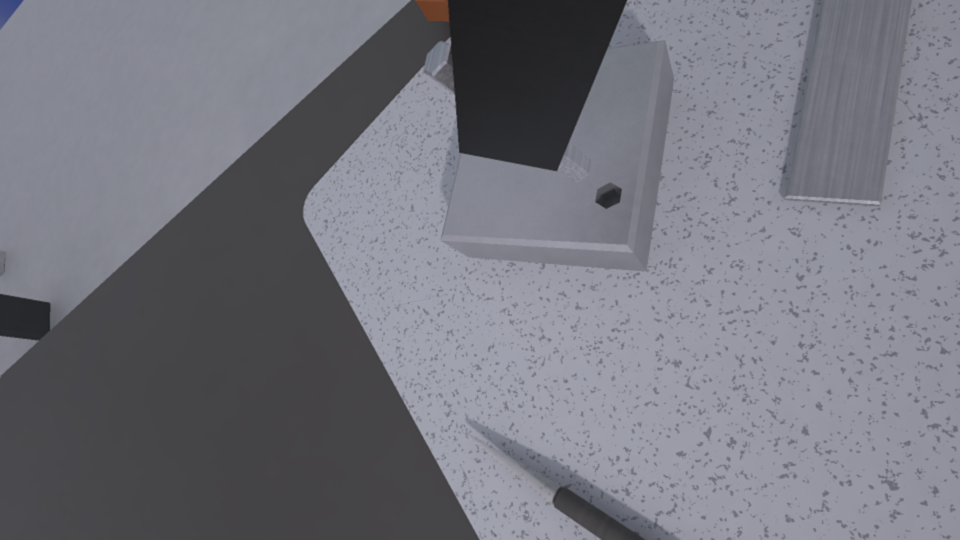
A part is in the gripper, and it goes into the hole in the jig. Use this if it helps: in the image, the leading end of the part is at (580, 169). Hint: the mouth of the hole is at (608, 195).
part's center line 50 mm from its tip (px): (437, 58)
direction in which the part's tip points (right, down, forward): [0.67, 0.26, 0.70]
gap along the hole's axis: 17 mm
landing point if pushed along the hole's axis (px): (597, 195)
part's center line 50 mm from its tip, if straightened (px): (492, 38)

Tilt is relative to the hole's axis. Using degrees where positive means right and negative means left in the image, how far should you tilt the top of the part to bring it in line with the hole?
14°

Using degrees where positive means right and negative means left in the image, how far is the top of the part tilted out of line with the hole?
-14°

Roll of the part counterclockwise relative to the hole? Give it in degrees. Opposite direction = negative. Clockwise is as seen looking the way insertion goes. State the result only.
1

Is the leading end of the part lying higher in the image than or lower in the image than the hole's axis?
higher

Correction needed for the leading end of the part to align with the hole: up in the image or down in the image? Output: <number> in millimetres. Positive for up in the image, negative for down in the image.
-1
